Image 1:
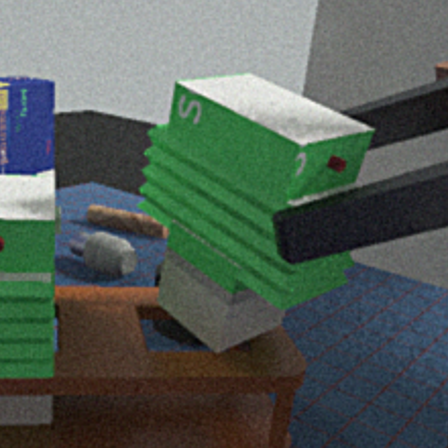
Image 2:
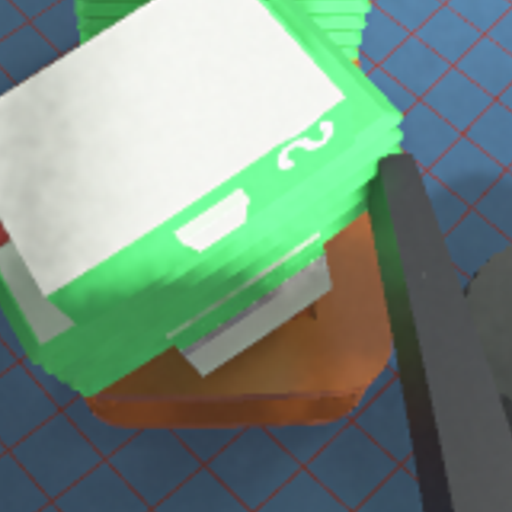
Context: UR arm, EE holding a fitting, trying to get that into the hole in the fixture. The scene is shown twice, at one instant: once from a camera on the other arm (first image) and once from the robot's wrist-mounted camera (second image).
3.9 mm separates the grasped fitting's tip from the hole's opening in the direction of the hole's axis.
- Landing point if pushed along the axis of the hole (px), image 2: [226, 284]
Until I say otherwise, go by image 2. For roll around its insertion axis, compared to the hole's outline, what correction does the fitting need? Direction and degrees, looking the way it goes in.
Clockwise 32°
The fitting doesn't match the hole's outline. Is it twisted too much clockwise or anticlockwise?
anticlockwise
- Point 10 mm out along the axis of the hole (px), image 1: [194, 296]
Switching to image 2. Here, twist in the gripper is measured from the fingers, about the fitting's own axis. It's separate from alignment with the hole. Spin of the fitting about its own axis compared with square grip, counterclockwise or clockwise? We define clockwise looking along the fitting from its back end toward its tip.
Counterclockwise
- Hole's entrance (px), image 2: [227, 245]
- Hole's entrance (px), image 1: [190, 326]
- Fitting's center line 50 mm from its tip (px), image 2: [166, 163]
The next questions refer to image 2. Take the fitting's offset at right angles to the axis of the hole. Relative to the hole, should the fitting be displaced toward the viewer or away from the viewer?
Away from the viewer
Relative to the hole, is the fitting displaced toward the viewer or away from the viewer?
Toward the viewer
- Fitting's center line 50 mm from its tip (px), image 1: [257, 159]
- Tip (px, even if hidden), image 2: [227, 277]
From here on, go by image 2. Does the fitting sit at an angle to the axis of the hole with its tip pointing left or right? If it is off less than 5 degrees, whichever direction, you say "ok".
Right
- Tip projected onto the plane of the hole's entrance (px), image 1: [216, 327]
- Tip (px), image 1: [218, 315]
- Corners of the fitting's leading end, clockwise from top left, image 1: [159, 304], [219, 283], [277, 326], [216, 353]
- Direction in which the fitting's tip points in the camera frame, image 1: [-0.13, 0.80, 0.58]
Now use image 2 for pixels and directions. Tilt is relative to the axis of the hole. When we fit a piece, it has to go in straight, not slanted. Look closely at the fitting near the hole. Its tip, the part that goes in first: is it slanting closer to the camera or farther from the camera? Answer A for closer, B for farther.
B
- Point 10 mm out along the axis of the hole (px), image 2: [229, 223]
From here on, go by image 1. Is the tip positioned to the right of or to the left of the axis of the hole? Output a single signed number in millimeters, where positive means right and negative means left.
8
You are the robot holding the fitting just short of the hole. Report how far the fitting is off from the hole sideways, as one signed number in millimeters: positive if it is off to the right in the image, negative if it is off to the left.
+8 mm
